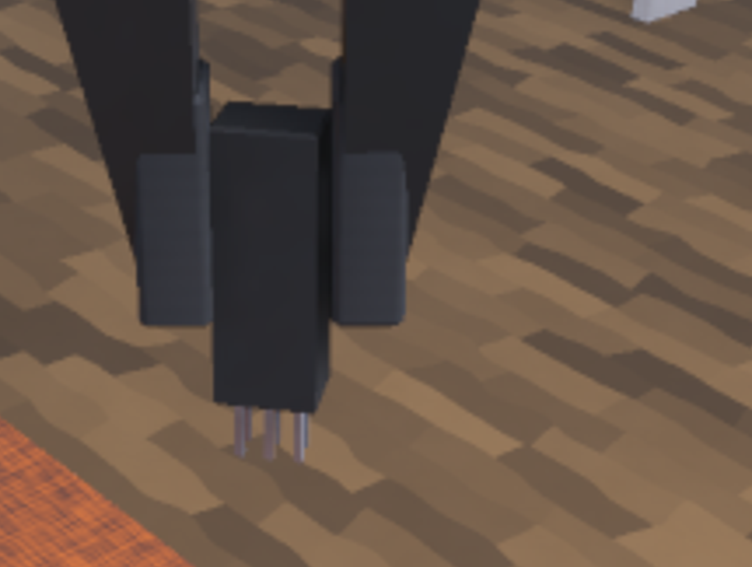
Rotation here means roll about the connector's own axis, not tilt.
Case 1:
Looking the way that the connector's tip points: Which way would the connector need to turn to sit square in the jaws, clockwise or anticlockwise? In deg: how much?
anticlockwise, 13°

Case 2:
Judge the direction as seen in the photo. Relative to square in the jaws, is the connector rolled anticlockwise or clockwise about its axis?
clockwise
